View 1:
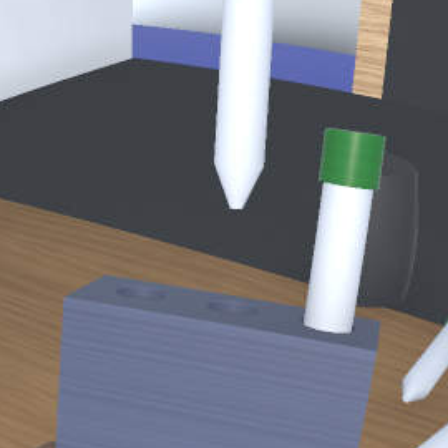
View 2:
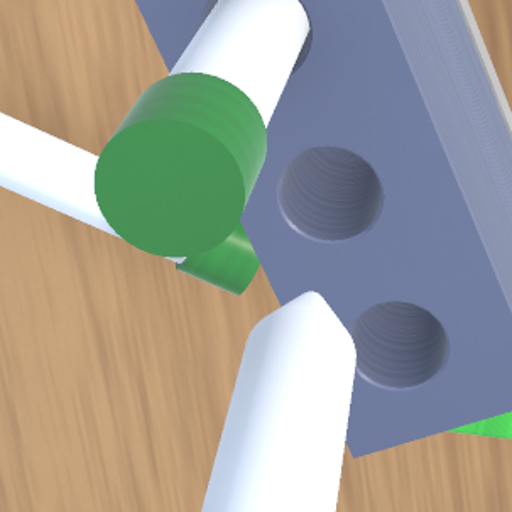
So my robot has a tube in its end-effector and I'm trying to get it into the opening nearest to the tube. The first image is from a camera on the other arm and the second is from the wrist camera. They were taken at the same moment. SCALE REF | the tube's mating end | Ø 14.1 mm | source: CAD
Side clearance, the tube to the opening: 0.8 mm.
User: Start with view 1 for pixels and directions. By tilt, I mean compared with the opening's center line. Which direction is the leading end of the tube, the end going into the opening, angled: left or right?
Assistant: right
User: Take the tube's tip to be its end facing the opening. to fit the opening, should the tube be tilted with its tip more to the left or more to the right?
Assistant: left
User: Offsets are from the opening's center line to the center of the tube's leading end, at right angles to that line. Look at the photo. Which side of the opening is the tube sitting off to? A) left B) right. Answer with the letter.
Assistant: A
